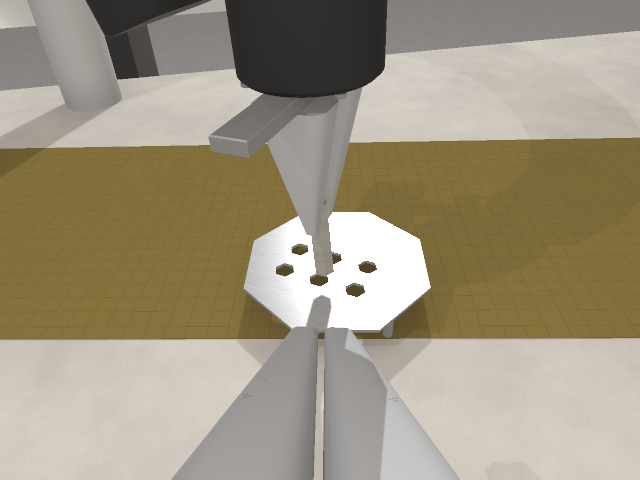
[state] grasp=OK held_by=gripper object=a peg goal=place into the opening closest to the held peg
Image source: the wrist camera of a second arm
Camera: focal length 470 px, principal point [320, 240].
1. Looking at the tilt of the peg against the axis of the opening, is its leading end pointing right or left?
right
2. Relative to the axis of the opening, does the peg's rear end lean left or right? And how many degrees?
left, 4 deg
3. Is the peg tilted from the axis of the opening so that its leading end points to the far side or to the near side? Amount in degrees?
near side, 7 deg
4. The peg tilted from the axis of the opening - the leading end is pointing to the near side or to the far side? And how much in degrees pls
near side, 7 deg
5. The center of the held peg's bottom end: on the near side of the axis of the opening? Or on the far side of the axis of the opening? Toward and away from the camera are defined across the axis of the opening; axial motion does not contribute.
near side
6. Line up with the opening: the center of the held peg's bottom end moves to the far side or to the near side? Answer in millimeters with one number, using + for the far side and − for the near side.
4.4
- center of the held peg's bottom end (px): [324, 270]
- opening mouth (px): [319, 279]
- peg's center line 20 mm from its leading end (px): [320, 237]
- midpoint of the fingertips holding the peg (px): [319, 224]
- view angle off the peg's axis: 56 deg
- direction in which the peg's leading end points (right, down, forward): [0.10, 0.85, 0.51]
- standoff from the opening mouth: 10.3 mm
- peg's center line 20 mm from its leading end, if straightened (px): [323, 240]
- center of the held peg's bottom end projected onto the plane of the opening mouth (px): [325, 284]
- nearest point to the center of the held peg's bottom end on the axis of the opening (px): [318, 265]
